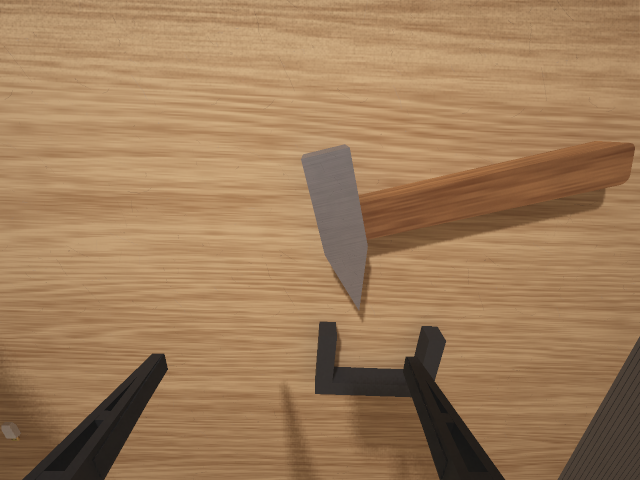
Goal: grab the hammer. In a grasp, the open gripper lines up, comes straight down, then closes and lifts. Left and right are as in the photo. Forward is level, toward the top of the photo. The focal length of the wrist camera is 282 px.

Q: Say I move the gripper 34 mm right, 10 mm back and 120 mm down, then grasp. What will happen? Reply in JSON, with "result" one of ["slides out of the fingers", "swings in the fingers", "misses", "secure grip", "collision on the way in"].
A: {"result": "swings in the fingers"}

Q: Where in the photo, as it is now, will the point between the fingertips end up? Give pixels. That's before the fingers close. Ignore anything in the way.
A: (341, 257)

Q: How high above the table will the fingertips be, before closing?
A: 9 mm

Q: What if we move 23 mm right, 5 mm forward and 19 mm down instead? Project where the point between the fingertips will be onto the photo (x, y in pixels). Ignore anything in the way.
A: (338, 321)

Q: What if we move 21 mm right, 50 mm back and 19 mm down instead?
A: (333, 405)

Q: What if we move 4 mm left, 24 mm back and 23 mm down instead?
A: (285, 364)

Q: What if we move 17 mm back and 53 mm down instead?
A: (296, 316)
